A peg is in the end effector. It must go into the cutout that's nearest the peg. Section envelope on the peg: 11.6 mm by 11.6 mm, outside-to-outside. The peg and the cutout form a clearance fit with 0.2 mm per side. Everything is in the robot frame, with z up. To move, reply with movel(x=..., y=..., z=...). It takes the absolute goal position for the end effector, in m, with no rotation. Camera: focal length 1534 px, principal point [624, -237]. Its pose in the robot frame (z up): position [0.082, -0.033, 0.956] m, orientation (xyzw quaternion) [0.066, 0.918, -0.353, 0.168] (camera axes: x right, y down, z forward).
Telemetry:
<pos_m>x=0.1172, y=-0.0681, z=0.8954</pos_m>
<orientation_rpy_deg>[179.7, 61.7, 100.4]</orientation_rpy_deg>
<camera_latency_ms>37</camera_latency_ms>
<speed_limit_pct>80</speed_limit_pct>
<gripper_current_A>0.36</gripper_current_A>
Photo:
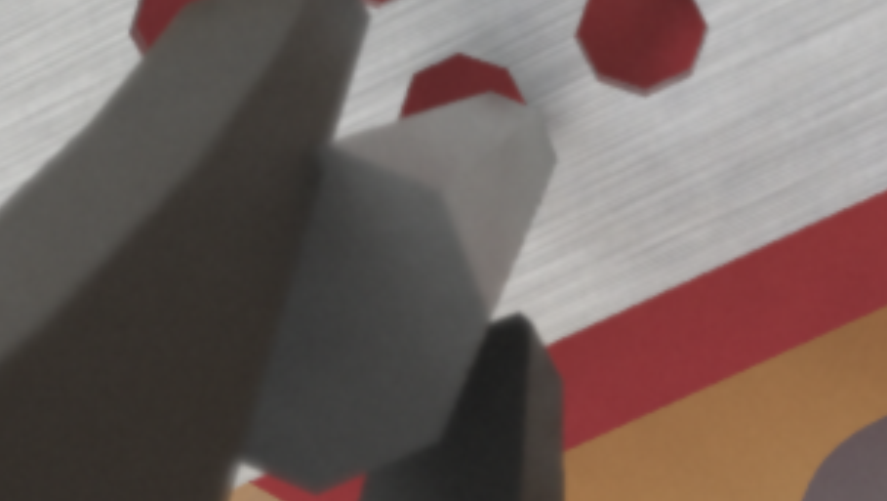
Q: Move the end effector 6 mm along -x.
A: movel(x=0.1112, y=-0.0681, z=0.8954)
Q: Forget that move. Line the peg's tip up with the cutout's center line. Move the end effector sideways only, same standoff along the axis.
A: movel(x=0.1195, y=-0.0695, z=0.8980)
